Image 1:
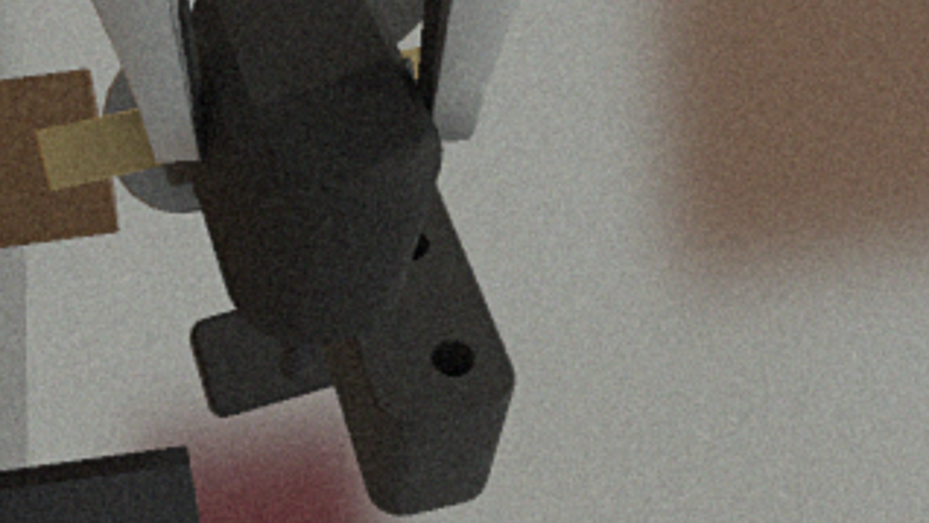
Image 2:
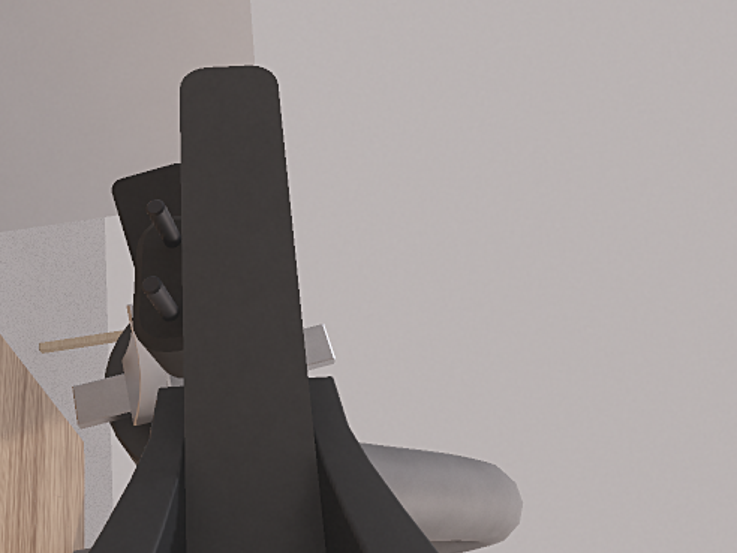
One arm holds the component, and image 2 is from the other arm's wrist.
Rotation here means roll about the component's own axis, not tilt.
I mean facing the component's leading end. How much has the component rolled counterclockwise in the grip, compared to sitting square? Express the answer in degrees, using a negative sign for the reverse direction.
-13.6
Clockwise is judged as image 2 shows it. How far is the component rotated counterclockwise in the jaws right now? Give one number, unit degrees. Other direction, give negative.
-13.6
